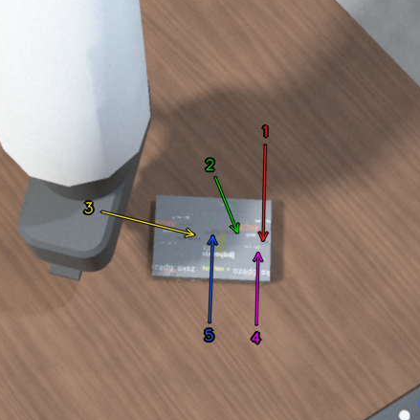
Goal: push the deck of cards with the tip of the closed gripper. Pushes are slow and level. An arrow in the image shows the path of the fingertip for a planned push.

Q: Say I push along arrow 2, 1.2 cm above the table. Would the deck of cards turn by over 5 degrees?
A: Yes.
